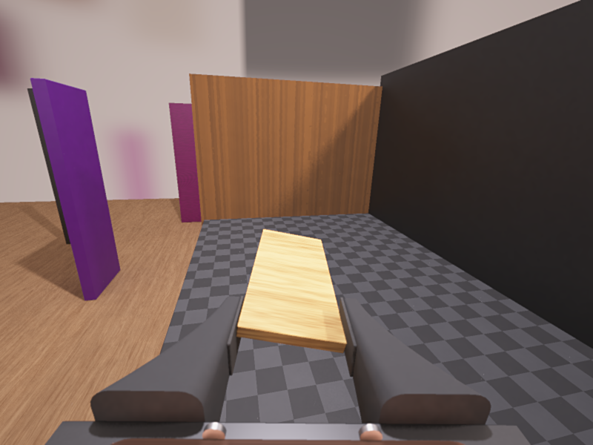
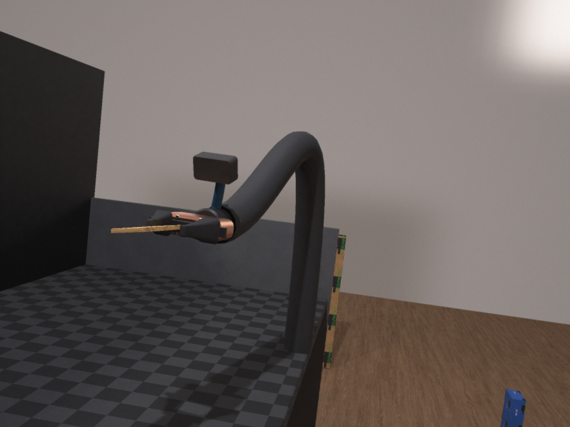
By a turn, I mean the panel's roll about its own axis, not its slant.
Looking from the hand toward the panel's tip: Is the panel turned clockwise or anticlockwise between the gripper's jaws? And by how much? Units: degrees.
clockwise, 10 degrees
